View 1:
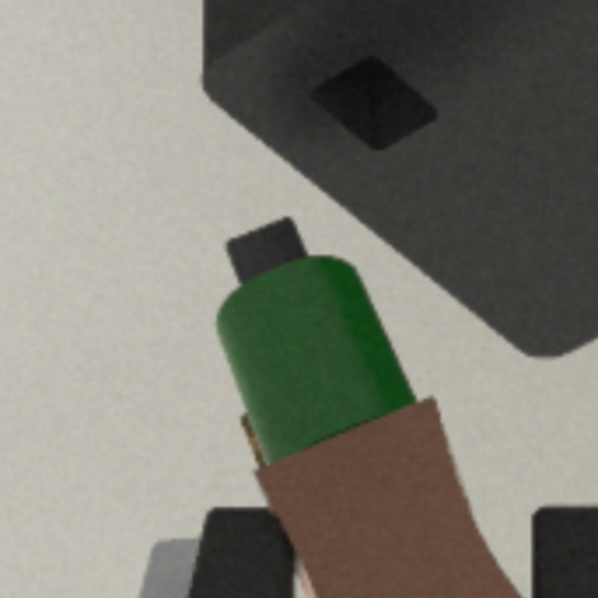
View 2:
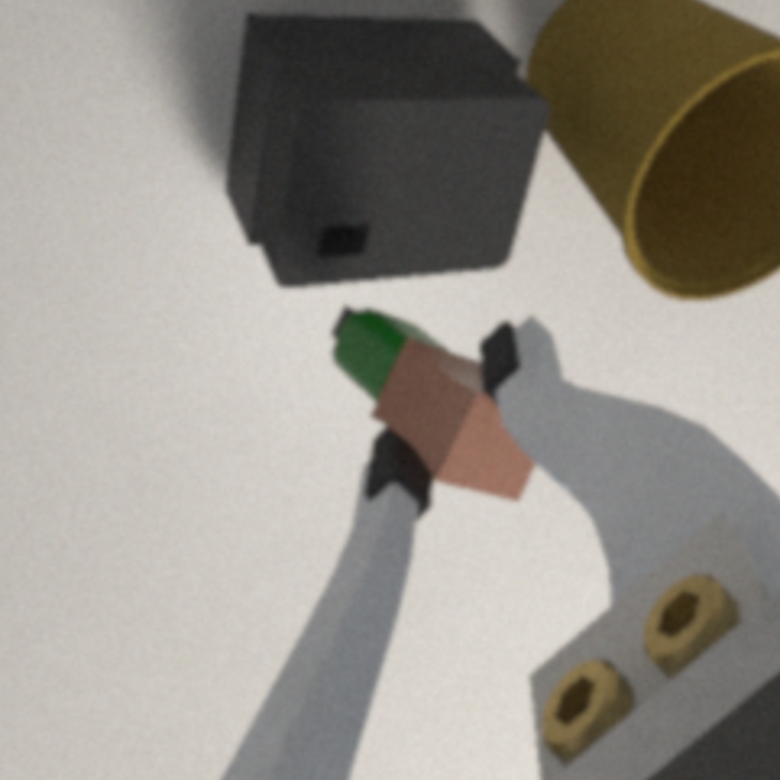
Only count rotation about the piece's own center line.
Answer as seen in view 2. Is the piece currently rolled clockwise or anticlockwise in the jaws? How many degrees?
anticlockwise, 13°

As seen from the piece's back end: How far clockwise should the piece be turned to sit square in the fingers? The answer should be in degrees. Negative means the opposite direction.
13

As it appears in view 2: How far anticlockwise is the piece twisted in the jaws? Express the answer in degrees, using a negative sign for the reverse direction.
13

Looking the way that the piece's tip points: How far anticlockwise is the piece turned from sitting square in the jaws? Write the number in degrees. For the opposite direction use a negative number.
13
